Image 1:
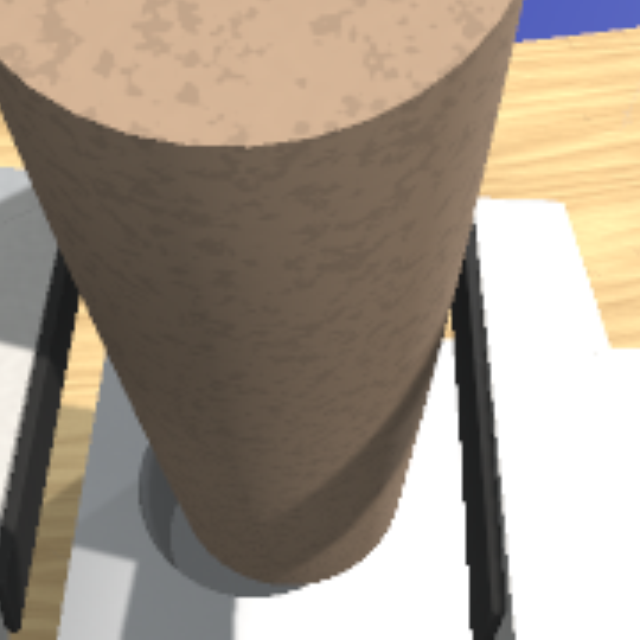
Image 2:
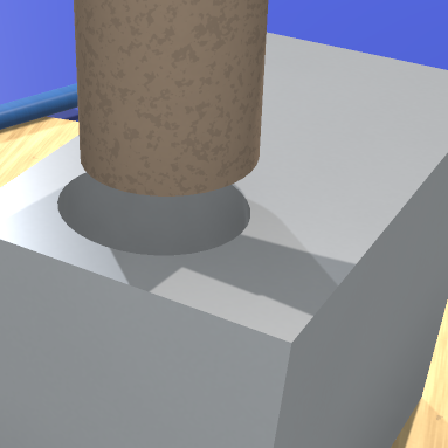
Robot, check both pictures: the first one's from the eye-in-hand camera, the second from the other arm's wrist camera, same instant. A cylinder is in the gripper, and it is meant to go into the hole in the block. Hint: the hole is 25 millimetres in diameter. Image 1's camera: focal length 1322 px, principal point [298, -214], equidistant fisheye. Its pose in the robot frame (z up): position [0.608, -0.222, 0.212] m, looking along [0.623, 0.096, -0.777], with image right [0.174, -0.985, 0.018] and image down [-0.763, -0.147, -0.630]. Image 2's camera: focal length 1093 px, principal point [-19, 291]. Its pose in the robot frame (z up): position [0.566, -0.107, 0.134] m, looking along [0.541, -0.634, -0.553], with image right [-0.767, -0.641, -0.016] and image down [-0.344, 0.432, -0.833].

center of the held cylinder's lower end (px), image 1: [290, 480]
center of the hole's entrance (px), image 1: [253, 487]
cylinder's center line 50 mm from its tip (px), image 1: [275, 328]
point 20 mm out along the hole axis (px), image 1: [250, 456]
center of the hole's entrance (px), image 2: [153, 205]
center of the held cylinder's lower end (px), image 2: [168, 153]
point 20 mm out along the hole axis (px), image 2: [164, 59]
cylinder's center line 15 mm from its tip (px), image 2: [169, 43]
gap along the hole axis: 5.8 mm
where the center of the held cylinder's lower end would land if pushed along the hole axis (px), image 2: [165, 193]
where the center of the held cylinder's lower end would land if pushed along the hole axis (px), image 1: [289, 488]
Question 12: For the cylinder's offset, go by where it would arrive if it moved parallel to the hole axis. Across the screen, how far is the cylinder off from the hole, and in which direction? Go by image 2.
1.4 mm to the right
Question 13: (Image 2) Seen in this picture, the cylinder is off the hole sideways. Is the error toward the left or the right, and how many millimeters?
Toward the right, 1.4 mm
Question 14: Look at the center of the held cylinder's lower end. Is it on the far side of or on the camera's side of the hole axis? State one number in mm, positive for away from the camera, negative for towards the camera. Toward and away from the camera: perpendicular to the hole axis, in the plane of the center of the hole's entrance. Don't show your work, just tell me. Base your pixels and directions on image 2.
3.6
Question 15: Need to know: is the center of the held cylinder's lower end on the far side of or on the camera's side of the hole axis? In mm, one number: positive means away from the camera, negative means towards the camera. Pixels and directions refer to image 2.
3.6
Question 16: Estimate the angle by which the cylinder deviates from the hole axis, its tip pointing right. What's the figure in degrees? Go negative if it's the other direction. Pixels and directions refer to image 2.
4
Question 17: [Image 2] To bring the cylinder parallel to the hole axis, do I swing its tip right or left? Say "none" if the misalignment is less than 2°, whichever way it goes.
left
